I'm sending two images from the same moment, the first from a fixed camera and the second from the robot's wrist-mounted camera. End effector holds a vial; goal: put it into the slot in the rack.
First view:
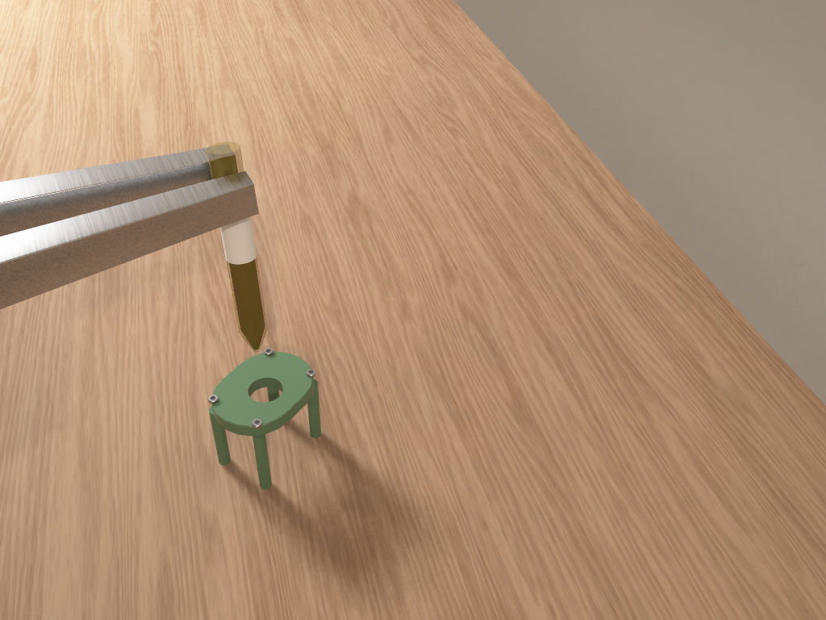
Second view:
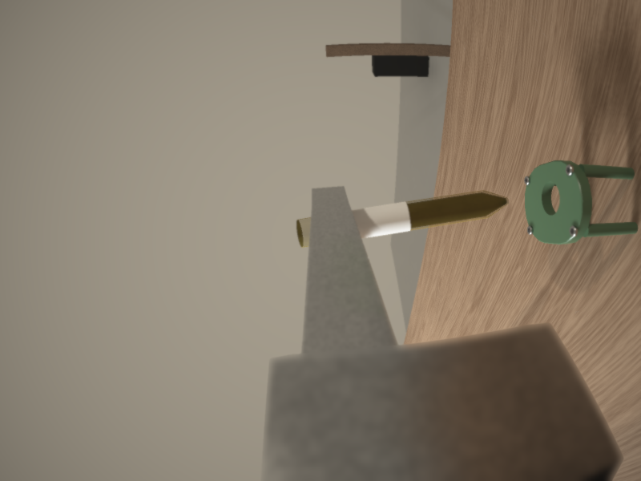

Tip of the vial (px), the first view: (256, 349)
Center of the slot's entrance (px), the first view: (265, 389)
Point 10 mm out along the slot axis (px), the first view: (263, 371)
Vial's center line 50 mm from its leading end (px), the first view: (237, 233)
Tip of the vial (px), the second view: (507, 200)
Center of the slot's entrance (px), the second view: (550, 198)
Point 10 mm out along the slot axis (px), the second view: (531, 198)
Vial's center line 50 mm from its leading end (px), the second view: (383, 220)
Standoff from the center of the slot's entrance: 22 mm
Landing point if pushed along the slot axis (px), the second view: (552, 200)
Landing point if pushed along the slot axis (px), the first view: (261, 390)
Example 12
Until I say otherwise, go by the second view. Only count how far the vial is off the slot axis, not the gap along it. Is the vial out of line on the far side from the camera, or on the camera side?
On the camera side, 1 mm.
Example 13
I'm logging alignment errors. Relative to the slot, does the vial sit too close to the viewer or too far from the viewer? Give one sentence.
It sits too close to the viewer.
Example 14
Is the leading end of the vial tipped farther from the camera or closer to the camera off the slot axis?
Closer
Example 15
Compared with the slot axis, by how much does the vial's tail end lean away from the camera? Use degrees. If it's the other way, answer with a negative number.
3.7
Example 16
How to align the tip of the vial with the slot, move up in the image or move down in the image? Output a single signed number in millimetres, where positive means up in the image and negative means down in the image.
1
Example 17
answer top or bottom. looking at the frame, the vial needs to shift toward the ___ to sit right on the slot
top
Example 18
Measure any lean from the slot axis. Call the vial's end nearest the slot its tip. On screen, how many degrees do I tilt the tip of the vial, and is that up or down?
6.6°, down
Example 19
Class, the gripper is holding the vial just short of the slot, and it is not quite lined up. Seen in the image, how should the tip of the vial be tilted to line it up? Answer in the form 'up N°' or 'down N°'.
down 6.6°
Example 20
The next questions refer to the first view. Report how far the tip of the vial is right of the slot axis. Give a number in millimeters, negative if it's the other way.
-2
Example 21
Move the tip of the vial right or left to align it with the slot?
Right
